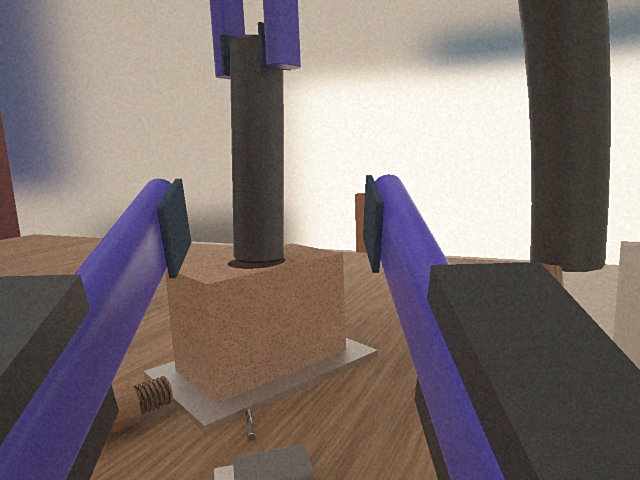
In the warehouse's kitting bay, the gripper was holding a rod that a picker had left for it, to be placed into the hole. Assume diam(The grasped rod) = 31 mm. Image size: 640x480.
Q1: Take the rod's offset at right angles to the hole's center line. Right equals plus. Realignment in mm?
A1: -1.5 mm
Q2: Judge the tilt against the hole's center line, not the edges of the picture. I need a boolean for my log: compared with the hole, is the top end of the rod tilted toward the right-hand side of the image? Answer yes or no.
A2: yes
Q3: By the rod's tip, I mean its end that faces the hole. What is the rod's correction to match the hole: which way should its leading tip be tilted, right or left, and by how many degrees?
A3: Right, 3 degrees
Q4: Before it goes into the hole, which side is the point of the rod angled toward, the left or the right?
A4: It's angled toward the left.
